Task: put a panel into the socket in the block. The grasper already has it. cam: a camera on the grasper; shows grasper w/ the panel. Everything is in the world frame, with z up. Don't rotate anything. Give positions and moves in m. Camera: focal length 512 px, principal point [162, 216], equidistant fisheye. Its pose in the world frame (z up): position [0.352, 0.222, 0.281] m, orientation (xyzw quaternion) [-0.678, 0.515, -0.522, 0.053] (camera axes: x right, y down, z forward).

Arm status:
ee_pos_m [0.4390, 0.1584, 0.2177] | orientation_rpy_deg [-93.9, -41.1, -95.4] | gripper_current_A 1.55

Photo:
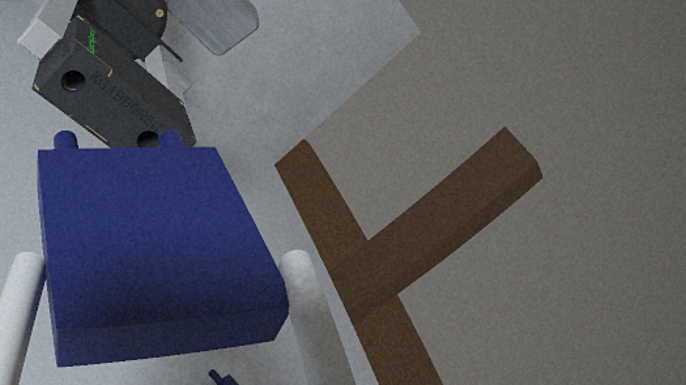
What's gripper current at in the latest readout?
1.55 A
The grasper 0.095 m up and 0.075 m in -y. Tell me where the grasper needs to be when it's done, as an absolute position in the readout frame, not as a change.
[0.4390, 0.0834, 0.3127]
